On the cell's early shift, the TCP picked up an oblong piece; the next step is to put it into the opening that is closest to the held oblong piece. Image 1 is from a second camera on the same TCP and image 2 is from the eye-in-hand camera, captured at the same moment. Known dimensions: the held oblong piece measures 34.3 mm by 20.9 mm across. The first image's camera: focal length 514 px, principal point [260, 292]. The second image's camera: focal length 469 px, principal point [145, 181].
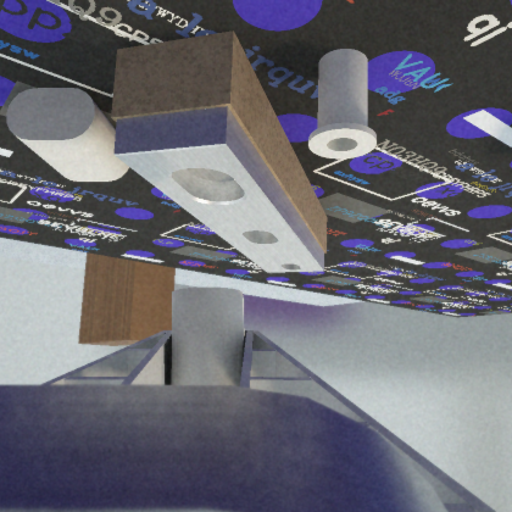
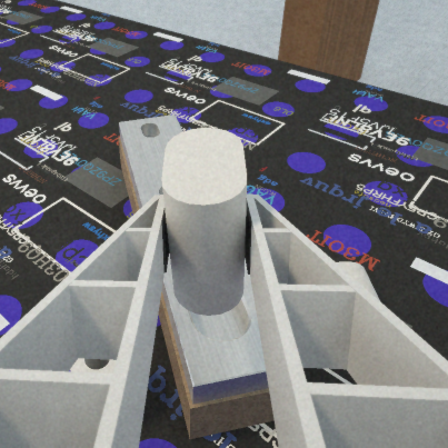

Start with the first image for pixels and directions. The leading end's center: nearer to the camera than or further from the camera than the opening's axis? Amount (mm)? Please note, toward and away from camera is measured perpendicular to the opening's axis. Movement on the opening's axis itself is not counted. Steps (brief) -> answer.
The first image: leading end at [209, 296], opening at [209, 188]
The second image: leading end at [208, 269], opening at [215, 301]
Let g be the gap along the axis, d the offset away from the first image's camera, and s the offset to the right in the first image
s ≈ 1.9 mm
In the first image it looks 32.9 mm out along the axis: 0.94 g + 0.35 d = 32.9
In the second image it looks 9.3 mm out along the axis: 0.62 g + 0.78 d + 0.03 s = 9.3
Solving: g = 43.4 mm, d = -22.7 mm
=> 22.7 mm nearer
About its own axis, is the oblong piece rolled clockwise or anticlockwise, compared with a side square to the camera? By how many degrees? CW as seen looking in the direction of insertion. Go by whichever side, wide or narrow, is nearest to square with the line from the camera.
5 deg anticlockwise
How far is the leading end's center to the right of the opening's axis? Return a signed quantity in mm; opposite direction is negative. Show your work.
Leading end at [209, 296], opening at [209, 188]
Gap along the axis ≈ 43.5 mm
Pushed straight in, it lands at [216, 163]
Its miss has a component of 5.5 px to the right
Scale that way ≈ 2.9 px/mm
Offset = 5.5 / 2.9 = 1.9 mm
=> +1.9
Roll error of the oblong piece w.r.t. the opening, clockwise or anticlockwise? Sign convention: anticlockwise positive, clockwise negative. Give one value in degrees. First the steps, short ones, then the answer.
Across its leading end, its midline runs from [175, 296] to [242, 295]
Matched to the opening, that would run from [178, 298] to [241, 294]
So it's rolled about 16° clockwise
=> -16
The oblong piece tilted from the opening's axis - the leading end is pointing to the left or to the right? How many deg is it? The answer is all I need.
3 deg left
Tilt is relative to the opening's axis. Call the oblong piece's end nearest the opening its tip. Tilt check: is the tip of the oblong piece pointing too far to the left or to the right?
left
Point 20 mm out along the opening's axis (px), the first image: [206, 240]
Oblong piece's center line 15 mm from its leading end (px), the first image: [209, 344]
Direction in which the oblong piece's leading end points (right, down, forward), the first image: [-0.02, -0.99, 0.16]
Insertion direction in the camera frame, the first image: [0.04, -0.99, 0.16]
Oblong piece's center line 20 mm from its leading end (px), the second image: [206, 221]
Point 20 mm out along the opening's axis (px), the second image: [217, 267]
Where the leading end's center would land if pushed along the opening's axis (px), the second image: [204, 350]
